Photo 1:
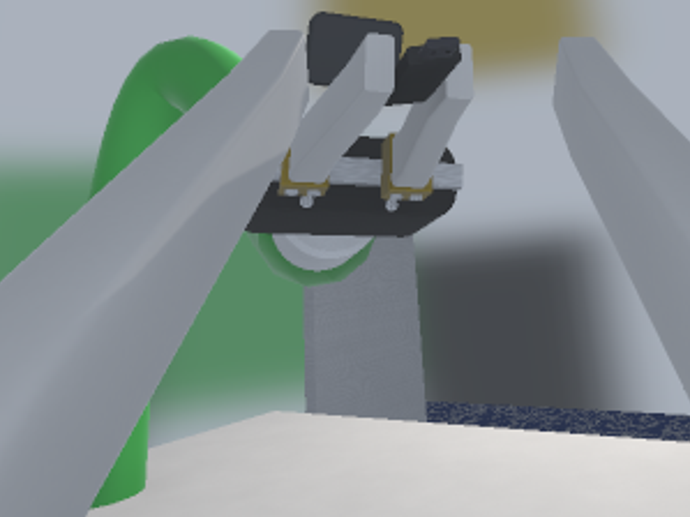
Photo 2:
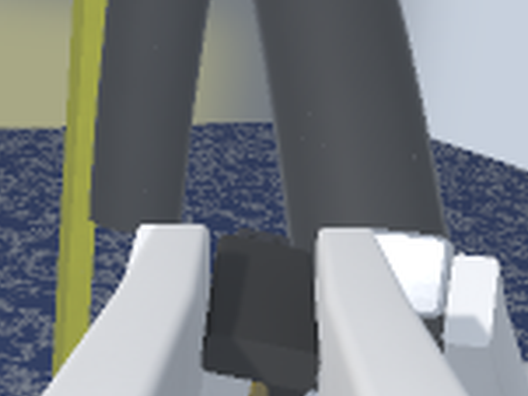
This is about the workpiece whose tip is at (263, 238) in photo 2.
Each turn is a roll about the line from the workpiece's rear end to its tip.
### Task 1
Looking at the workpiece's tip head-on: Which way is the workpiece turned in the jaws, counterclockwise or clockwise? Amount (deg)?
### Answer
counterclockwise, 11 degrees
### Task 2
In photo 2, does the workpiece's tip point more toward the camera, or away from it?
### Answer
away
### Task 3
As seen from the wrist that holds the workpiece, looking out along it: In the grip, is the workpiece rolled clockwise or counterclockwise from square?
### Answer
clockwise
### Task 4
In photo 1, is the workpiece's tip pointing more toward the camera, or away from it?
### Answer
toward
